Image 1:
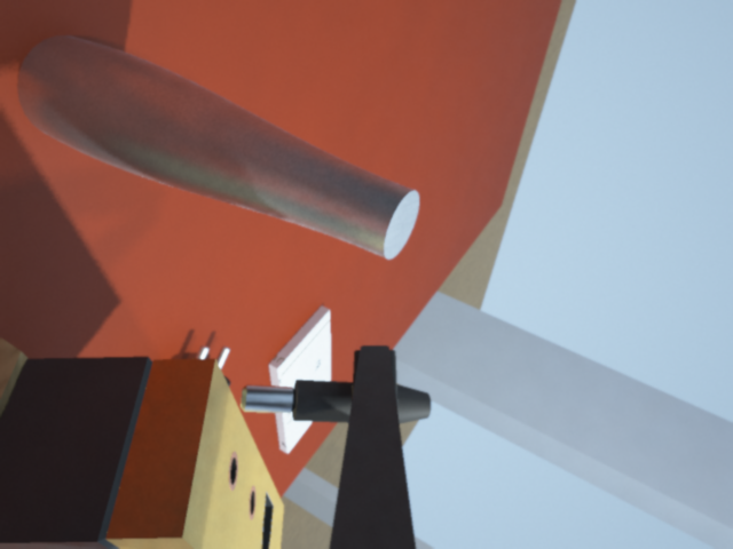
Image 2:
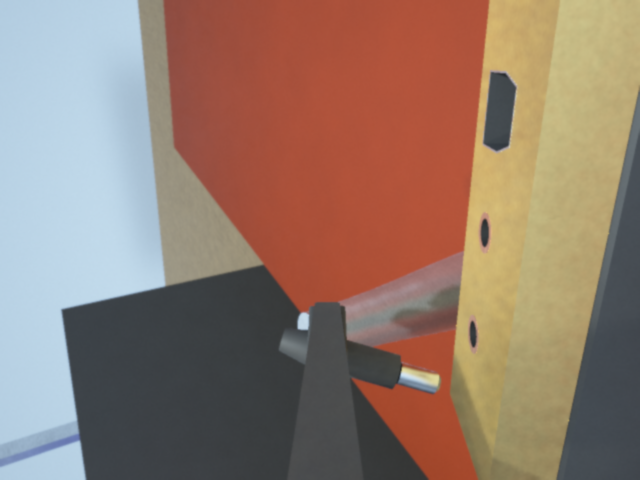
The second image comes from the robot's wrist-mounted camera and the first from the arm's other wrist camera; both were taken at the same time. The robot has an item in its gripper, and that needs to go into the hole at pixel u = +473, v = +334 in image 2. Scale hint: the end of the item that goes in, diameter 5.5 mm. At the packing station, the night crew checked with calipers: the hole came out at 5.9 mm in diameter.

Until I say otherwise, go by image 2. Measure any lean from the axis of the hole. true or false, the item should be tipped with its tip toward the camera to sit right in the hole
true

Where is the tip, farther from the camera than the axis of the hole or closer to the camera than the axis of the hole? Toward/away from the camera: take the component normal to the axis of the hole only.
farther

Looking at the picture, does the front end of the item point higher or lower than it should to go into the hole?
lower

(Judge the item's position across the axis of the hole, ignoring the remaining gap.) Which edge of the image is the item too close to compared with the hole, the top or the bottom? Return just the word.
bottom
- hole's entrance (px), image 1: (233,470)
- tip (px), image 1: (241,397)
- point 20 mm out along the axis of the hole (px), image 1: (322,469)
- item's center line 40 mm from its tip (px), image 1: (424,405)
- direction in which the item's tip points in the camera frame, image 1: [-0.97, -0.10, -0.24]
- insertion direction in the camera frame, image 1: [-1.00, 0.02, 0.01]
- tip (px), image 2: (438,384)
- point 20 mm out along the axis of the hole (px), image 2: (381,333)
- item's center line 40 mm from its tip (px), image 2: (283,339)
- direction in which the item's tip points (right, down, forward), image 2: [0.96, 0.28, -0.01]
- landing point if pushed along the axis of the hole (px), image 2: (456,384)
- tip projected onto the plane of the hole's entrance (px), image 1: (219,398)
